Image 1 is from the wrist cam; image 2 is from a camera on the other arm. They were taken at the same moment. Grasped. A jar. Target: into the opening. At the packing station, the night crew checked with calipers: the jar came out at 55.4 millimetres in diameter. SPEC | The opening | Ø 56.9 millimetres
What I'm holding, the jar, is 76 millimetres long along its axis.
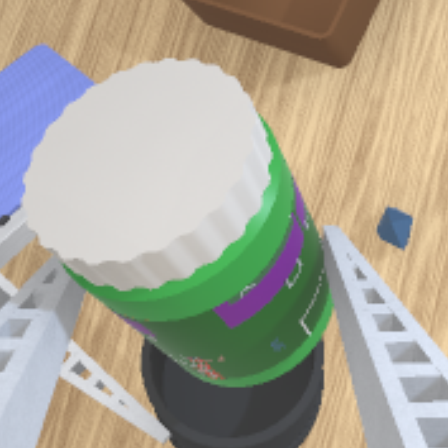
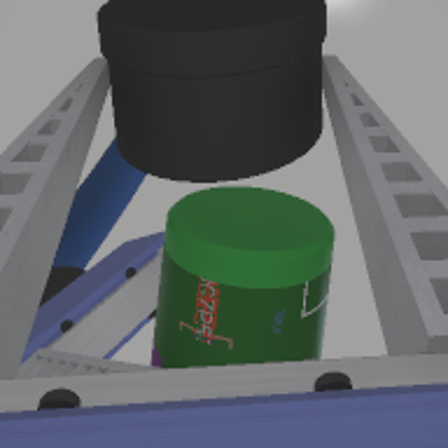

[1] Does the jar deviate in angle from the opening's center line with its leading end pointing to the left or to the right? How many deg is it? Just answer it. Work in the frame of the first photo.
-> right, 15 deg

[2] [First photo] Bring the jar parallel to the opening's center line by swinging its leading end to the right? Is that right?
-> no

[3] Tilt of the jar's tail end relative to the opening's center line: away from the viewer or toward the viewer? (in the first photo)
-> away

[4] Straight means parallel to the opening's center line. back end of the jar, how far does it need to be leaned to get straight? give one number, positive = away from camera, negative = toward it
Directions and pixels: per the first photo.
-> -3°

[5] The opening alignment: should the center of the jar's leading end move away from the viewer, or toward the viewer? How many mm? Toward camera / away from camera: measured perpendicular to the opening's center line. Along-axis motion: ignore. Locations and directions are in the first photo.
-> toward, 3.9 mm

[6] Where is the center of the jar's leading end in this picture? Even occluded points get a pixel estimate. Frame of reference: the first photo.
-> (248, 296)

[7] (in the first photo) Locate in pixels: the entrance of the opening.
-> (232, 349)

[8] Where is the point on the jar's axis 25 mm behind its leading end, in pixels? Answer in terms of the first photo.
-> (219, 259)

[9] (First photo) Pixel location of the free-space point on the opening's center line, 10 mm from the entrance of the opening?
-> (230, 339)

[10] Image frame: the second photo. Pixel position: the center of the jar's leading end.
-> (252, 214)

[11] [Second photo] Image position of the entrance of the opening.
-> (221, 127)

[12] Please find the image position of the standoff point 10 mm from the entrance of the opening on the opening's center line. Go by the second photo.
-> (223, 156)

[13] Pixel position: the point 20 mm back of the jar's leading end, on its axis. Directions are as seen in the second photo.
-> (245, 274)

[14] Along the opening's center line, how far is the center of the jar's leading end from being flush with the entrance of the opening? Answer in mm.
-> 32.9 mm

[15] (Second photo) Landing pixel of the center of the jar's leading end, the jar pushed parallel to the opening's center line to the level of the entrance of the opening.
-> (247, 122)

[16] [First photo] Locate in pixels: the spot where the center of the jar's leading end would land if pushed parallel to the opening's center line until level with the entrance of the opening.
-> (252, 334)

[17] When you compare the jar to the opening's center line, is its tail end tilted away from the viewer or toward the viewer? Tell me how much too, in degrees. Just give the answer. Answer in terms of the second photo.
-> toward, 12 deg

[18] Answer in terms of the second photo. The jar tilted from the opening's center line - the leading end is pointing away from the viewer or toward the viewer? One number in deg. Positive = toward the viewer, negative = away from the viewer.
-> -12

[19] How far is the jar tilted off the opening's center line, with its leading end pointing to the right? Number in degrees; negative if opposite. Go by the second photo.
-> 9

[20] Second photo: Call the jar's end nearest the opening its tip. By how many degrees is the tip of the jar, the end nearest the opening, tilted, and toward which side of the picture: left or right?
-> 9° to the right
